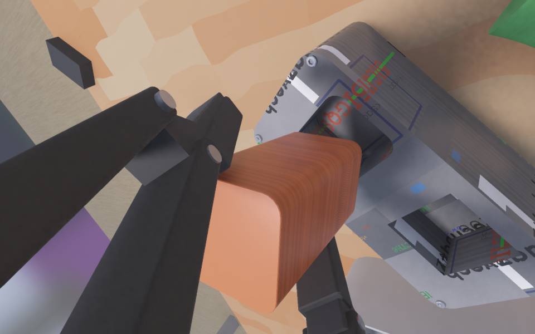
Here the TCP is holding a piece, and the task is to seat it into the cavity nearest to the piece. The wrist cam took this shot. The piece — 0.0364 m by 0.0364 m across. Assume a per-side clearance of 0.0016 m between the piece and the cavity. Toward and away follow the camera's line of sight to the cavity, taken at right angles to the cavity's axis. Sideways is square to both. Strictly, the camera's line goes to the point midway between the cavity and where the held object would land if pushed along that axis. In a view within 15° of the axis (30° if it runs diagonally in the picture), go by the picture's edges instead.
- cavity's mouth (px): [340, 142]
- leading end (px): [319, 173]
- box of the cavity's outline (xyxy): [292, 89, 400, 187]
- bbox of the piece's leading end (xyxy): [283, 130, 363, 219]
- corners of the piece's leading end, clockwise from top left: [287, 130], [363, 142], [353, 219], [283, 199]
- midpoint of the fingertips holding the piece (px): [270, 182]
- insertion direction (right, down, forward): [0.54, -0.54, 0.65]
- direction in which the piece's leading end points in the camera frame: [0.53, -0.24, 0.81]
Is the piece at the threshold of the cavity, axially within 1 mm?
no
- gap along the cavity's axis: 21 mm
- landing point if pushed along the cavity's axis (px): [336, 150]
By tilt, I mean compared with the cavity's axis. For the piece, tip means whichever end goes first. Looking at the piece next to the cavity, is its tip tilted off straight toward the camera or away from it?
Its tip is tilted off away from the camera.
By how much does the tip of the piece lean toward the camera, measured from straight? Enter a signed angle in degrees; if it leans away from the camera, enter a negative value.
-18°
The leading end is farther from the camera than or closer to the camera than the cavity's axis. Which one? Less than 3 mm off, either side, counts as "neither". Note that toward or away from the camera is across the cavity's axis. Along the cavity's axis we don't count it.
farther
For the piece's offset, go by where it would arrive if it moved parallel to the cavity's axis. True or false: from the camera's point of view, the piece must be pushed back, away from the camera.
False
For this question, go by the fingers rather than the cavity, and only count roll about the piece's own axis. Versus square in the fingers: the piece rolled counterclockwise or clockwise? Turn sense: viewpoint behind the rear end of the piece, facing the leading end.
clockwise
